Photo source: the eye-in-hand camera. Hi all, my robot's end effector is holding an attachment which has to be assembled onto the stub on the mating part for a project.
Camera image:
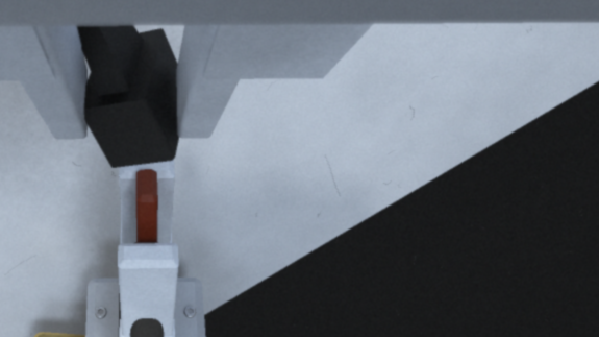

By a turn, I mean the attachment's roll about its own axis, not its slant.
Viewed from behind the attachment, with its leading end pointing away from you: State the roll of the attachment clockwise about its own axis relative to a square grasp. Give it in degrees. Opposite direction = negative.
12
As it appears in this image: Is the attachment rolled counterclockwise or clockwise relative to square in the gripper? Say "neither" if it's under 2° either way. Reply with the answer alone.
Clockwise
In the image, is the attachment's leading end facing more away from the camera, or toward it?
Away
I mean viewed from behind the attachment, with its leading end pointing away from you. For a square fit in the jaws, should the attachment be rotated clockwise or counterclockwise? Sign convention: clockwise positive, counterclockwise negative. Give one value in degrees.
-12
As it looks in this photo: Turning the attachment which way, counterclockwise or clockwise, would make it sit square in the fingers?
Counterclockwise
